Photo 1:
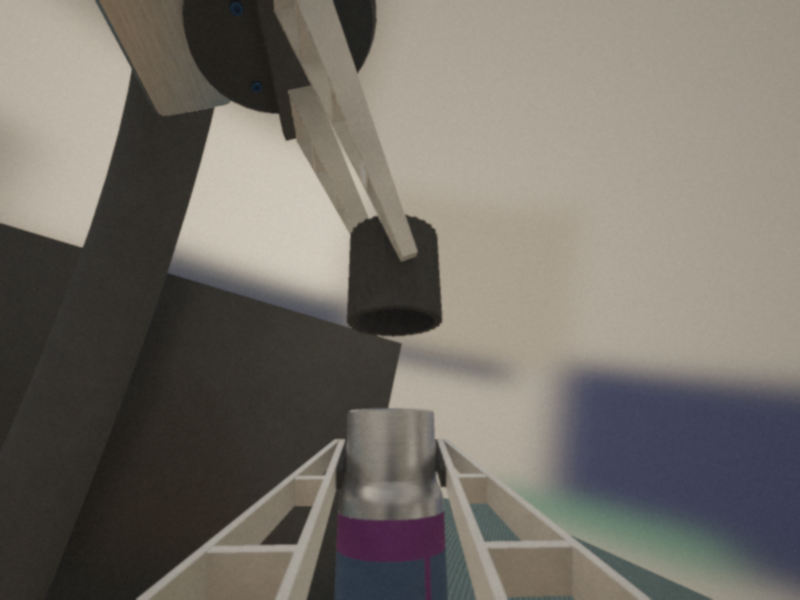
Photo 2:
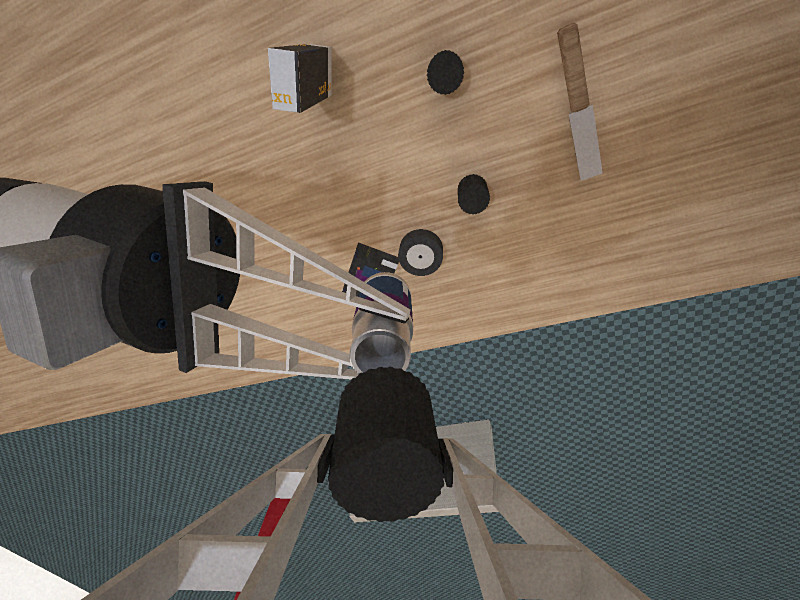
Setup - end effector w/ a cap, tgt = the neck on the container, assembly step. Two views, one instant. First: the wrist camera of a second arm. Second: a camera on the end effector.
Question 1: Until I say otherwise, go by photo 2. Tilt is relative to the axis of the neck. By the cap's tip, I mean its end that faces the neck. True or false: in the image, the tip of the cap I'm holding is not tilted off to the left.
False
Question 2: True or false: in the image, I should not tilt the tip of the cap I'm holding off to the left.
True
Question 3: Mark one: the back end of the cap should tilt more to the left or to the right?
left
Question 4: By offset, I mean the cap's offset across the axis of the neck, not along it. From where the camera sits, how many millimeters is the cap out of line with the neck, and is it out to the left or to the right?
3 mm, to the right
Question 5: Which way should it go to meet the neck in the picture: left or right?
Left
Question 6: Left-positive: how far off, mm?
-3 mm
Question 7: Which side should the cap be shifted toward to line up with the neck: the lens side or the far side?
the lens side
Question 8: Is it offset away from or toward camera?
Away
